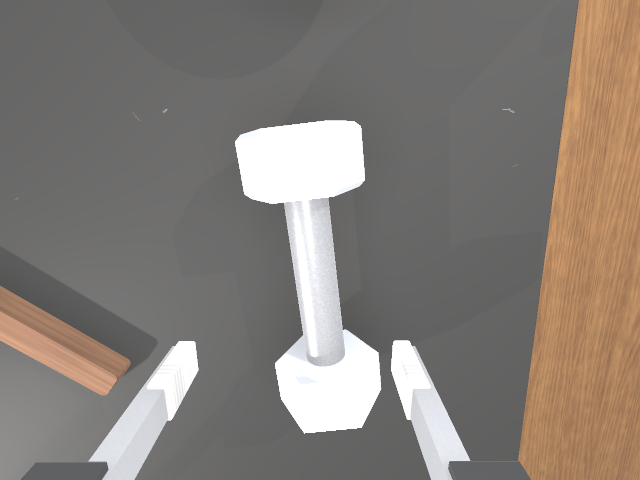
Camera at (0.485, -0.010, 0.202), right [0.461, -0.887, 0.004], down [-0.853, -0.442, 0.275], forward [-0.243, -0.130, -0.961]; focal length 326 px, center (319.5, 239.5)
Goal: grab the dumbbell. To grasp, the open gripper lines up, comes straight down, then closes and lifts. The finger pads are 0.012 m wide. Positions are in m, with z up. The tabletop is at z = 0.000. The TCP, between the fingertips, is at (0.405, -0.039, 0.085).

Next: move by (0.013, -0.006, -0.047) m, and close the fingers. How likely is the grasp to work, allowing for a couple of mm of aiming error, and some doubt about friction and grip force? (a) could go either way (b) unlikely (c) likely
b

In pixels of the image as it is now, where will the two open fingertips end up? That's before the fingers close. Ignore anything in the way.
(246, 288) and (393, 288)

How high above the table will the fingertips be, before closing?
0.037 m
